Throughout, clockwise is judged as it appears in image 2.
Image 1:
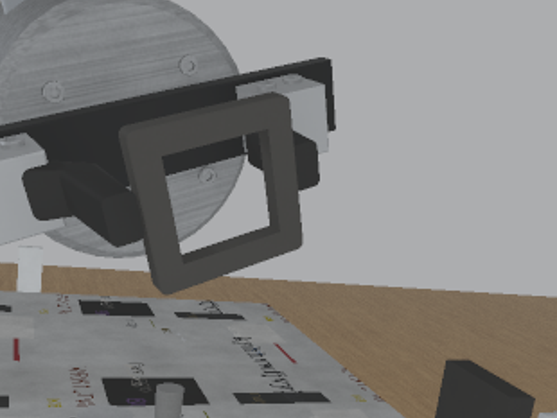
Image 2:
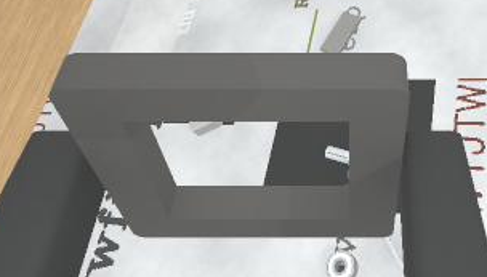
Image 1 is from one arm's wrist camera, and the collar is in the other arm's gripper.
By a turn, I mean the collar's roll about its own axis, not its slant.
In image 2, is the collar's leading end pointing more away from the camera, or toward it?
away
